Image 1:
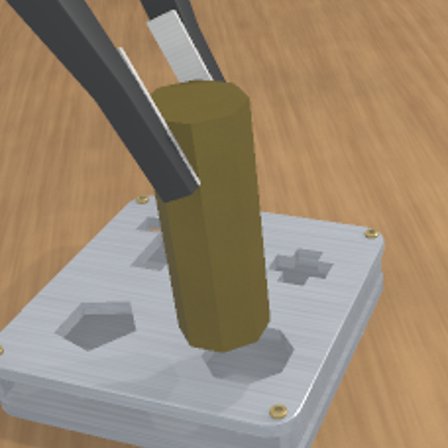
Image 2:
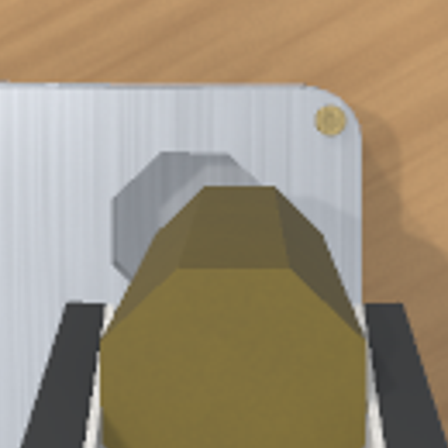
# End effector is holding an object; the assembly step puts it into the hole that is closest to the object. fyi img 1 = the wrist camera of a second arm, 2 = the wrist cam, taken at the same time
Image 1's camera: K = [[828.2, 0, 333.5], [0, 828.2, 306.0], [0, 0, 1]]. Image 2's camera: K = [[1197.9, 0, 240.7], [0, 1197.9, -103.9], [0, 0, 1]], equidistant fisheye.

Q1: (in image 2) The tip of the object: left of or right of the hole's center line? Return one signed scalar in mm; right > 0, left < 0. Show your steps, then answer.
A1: Leading end at (239, 267), hole at (194, 233)
Gap along the axis ≈ 17.3 mm
Pushed straight in, it lands at (239, 249)
Its miss has a component of 44.8 px right
Scale that way ≈ 5.96 px/mm
Offset = 44.8 / 5.96 = 7.5 mm
=> 7.5
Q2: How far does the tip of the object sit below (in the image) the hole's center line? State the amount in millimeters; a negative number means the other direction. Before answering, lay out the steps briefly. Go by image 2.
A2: Leading end at (239, 267), hole at (194, 233)
Gap along the axis ≈ 17.3 mm
Pushed straight in, it lands at (239, 249)
Its miss has a component of 15.7 px down in the image
Scale that way ≈ 5.81 px/mm
Offset = 15.7 / 5.81 = 2.7 mm
=> 2.7
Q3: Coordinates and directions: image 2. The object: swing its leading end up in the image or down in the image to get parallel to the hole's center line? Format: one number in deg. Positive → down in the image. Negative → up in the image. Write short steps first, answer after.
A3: Leading end at (239, 267)
50 mm back along its center line: (235, 344)
If it were straight, that would be at (239, 344)
The difference has a component of 0.2 px down in the image
At about 8.43 px/mm, that's 0.2 / 8.43 = 0.0 mm
Its back end leans asin(0.0 / 50) = 0° that way
=> 0
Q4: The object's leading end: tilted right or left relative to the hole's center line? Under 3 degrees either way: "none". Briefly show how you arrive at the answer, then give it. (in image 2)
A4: Leading end at (239, 267)
50 mm back along its center line: (235, 344)
If it were straight, that would be at (239, 344)
The difference has a component of 4.3 px left
At about 8.89 px/mm, that's 4.3 / 8.89 = 0.5 mm
Its back end leans asin(0.5 / 50) = 1° that way, so its leading end points right
=> none
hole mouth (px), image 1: (248, 352)
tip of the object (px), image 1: (224, 323)
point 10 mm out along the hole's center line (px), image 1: (245, 328)
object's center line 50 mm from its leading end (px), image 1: (204, 175)
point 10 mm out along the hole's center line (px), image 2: (192, 242)
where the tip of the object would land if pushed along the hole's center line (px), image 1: (230, 366)
